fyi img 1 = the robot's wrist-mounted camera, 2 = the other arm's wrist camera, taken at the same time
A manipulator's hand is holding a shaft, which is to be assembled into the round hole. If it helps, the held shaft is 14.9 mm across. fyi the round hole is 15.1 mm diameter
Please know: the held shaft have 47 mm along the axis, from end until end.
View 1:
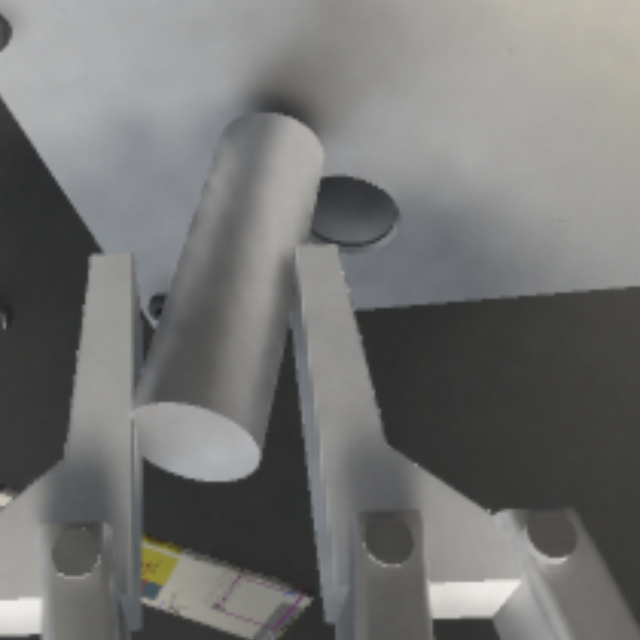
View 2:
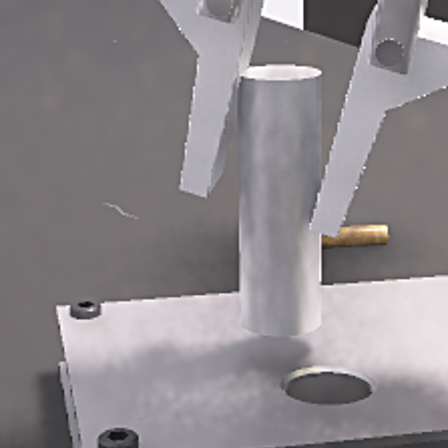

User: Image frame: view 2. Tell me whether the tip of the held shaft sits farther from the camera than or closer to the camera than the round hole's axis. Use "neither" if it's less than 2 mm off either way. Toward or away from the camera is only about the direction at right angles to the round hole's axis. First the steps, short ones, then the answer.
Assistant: View 2: leading end at (280, 321), round hole at (328, 384)
View 1: leading end at (270, 154), round hole at (344, 216)
Let g be the gap along the axis, d the offset away from view 2's camera, and s the offset to the right in view 2
s ≈ -8.5 mm
In view 2 it looks 11.4 mm out along the axis: 0.92 g + 0.4 d + 0.01 s = 11.4
In view 1 it looks -6.7 mm out along the axis: 0.71 g - 0.69 d - 0.13 s = -6.7
Solving: g = 5.2 mm, d = 16.7 mm
Final answer: farther

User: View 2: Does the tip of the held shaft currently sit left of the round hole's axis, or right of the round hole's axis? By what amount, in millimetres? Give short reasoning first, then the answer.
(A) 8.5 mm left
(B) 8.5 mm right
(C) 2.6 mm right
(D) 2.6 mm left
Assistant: Leading end at (280, 321), round hole at (328, 384)
Gap along the axis ≈ 5.3 mm
Pushed straight in, it lands at (280, 348)
Its miss has a component of 47.4 px left
Scale that way ≈ 5.57 px/mm
Offset = 47.4 / 5.57 = 8.5 mm
Final answer: A

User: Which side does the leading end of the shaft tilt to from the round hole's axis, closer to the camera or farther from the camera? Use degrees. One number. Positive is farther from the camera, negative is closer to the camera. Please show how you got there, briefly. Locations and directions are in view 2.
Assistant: If it were straight, the shaft would be seen about 69° from end-on
It's seen about 69° from end-on
Its back end leans 69 - 69 = 0°
Final answer: 0
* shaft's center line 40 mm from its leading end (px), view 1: (205, 392)
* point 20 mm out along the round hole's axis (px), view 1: (325, 318)
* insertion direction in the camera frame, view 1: [0.24, -0.70, 0.67]
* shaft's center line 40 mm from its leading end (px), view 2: (279, 109)
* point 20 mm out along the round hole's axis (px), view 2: (328, 275)
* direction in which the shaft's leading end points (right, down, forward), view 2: [0.01, 0.97, 0.25]
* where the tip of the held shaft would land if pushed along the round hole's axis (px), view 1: (277, 129)

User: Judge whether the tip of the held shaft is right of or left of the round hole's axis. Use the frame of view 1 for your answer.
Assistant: left

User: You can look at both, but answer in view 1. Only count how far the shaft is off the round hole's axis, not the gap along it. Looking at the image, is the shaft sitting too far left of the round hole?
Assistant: Yes
